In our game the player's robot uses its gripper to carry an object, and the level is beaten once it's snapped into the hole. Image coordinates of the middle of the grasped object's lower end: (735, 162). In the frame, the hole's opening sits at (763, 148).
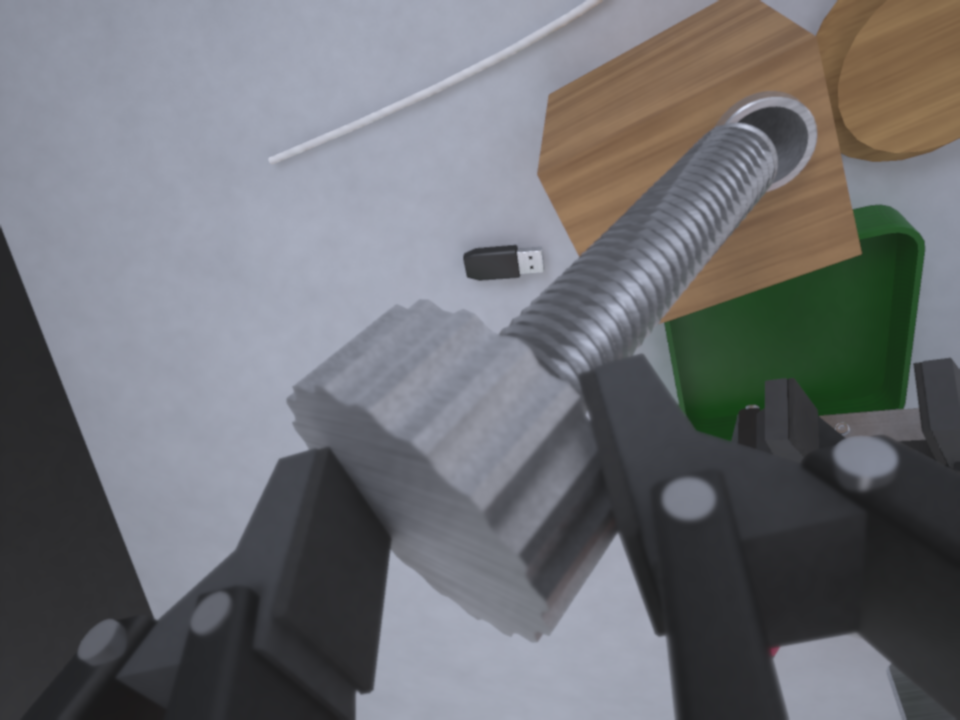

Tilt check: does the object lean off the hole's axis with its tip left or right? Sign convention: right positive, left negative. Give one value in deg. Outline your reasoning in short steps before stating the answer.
Tip at (735, 162)
50 mm back along its center line: (633, 273)
If it were straight, that would be at (796, 269)
The difference has a component of 144.9 px left
At about 5.63 px/mm, that's 144.9 / 5.63 = 25.7 mm
Its rear end leans asin(25.7 / 50) = 31° that way, so its tip points right
Answer: 31

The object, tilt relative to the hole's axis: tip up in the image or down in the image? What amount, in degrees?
up, 9°

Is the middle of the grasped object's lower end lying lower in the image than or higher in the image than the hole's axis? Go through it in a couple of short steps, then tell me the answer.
Tip at (735, 162), hole at (763, 148)
Gap along the axis ≈ 19.7 mm
Pushed straight in, it lands at (720, 134)
Its miss has a component of 12.2 px up in the image
Scale that way ≈ 3.97 px/mm
Offset = 12.2 / 3.97 = 3.1 mm
Answer: higher

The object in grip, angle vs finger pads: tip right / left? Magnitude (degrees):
right, 41°

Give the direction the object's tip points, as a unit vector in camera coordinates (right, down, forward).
[0.62, -0.60, 0.50]
